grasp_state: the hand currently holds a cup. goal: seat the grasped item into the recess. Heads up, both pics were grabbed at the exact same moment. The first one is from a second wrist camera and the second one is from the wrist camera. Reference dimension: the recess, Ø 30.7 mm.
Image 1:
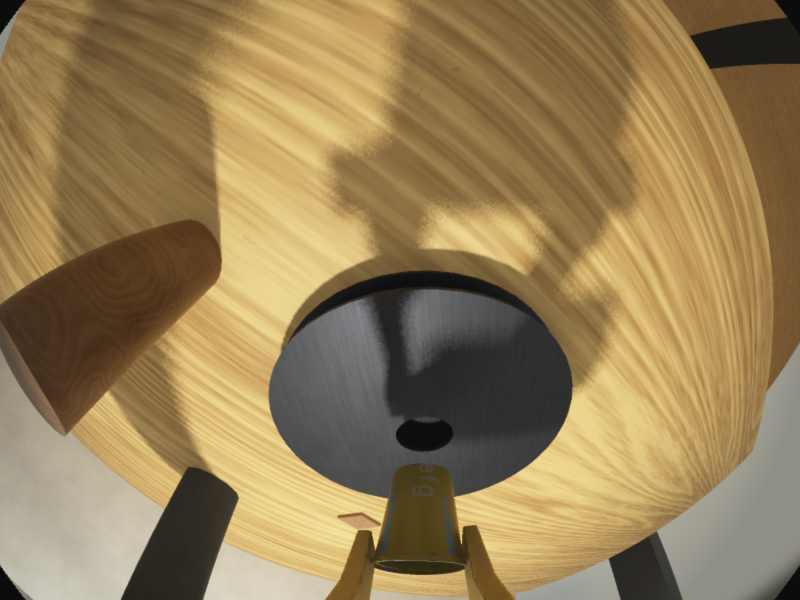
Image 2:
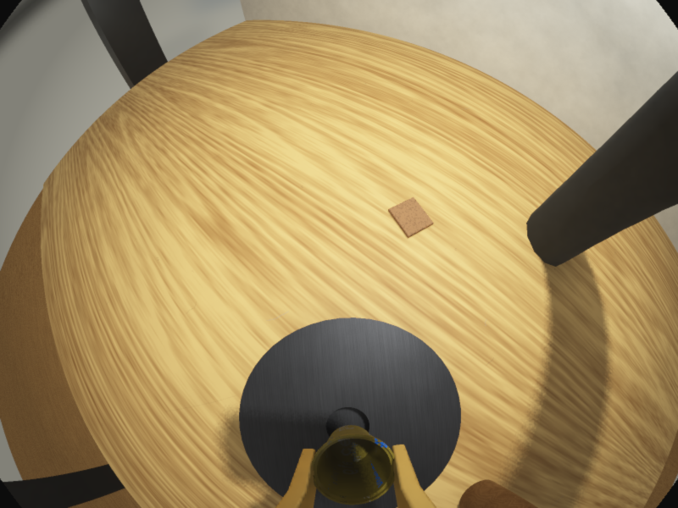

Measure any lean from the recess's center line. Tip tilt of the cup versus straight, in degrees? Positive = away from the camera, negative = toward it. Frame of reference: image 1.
-3°
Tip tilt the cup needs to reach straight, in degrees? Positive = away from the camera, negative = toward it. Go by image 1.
+3°
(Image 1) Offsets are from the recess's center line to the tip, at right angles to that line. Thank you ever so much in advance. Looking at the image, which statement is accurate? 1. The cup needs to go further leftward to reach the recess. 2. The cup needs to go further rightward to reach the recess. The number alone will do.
2
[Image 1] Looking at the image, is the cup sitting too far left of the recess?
Yes
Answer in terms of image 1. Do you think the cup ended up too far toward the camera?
Yes
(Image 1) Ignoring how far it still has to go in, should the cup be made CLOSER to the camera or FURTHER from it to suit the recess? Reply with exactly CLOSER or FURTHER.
FURTHER
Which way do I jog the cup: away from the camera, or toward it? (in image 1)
away
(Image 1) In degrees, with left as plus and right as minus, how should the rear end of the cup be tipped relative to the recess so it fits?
-3°
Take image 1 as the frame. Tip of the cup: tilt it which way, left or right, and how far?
3° to the left
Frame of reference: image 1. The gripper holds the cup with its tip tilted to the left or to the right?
The tip is tilted to the right.
